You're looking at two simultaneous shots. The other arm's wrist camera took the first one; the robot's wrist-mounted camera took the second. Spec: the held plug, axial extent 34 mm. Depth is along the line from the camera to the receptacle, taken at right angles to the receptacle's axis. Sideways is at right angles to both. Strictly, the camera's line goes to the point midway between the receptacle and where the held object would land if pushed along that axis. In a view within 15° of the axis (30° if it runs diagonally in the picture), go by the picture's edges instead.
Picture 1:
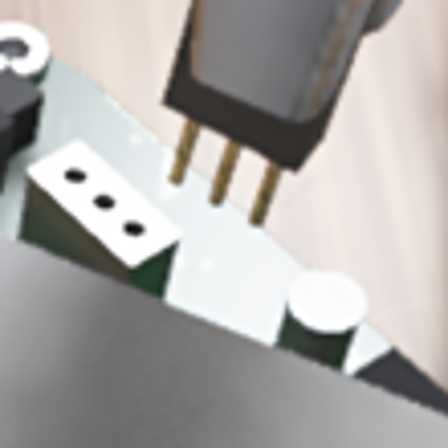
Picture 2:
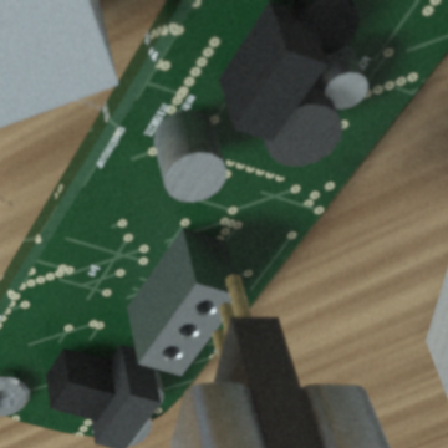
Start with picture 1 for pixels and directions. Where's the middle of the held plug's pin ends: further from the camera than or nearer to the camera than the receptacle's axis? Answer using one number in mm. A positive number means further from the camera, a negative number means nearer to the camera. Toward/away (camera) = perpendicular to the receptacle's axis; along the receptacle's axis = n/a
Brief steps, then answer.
Picture 1: tip at (215, 201), receptacle at (104, 202)
Picture 2: tip at (226, 307), receptacle at (188, 331)
Let g be the gap along the axis, d the offset away from picture 1's camera, and s the offset to the right in picture 1
s ≈ 8.3 mm
In picture 1 it looks 1.5 mm out along the axis: 0.71 g + 0.71 d - 0.02 s = 1.5
In picture 2 it looks 4.0 mm across the axis (right is positive): -1.0 d + 0.02 s = 4.0
Solving: g = 6.2 mm, d = -3.8 mm
Answer: -3.8
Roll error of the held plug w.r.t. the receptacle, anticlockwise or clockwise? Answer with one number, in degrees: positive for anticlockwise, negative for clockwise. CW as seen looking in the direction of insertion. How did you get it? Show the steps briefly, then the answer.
Across its tip, its midline runs from (168, 176) to (263, 225)
Matched to the receptacle, that would run from (179, 167) to (252, 235)
So it's rolled about 19° anticlockwise
Answer: 19
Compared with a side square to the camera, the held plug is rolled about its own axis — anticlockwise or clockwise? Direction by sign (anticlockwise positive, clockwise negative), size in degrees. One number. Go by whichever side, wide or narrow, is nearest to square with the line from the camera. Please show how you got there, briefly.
Across its tip, its midline runs from (168, 176) to (263, 225)
Square to the camera, that would run from (163, 185) to (268, 216)
So it's rolled about 15° clockwise
Answer: -15
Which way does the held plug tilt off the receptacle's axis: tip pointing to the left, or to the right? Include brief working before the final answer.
Tip at (215, 201)
10 mm back along its center line: (247, 105)
If it were straight, that would be at (241, 103)
The difference has a component of 6.8 px to the right
At about 13.83 px/mm, that's 6.8 / 13.83 = 0.5 mm
Its back end leans asin(0.5 / 10) = 3° that way, so its tip points to the left
Answer: left
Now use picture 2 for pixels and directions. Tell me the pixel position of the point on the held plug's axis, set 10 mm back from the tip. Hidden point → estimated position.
(245, 374)
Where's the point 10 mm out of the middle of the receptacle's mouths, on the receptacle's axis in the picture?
(204, 397)
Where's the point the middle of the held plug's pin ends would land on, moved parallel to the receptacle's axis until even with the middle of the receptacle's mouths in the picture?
(215, 265)
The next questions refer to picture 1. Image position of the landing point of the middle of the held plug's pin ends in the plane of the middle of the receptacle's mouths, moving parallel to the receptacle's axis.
(200, 258)
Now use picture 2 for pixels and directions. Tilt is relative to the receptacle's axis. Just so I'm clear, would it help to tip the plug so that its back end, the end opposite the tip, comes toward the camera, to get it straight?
No
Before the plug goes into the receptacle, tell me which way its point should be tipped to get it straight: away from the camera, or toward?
Toward
